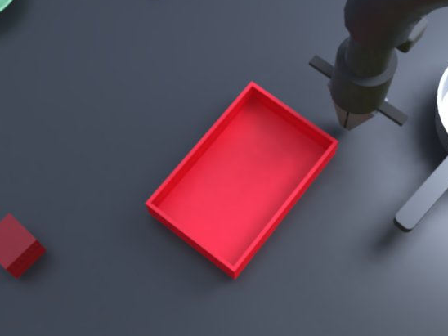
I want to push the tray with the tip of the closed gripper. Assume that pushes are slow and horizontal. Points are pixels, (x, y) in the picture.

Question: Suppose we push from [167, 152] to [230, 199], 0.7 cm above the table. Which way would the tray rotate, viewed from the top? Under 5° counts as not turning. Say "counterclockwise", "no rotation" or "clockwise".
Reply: counterclockwise
